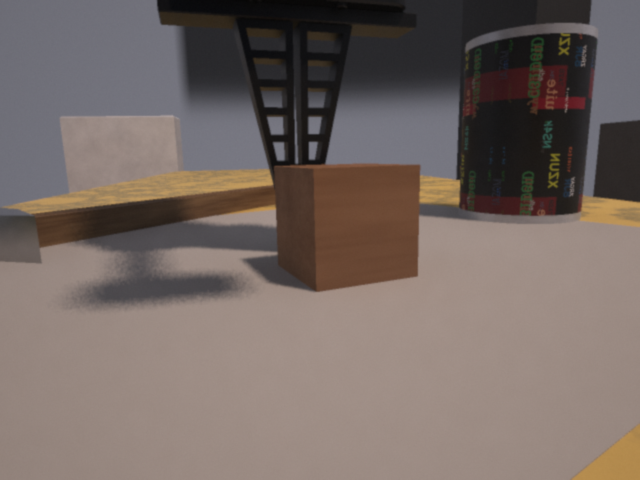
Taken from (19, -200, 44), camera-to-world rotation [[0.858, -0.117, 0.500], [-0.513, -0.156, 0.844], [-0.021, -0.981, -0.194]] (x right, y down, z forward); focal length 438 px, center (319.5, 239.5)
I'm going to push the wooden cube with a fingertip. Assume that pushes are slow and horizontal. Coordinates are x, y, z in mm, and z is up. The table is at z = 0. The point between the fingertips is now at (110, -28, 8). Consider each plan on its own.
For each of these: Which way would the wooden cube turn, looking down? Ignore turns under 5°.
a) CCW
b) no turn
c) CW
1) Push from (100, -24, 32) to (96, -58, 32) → a
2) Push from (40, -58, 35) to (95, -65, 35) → b
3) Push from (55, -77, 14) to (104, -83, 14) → a
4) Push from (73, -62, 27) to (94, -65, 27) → b
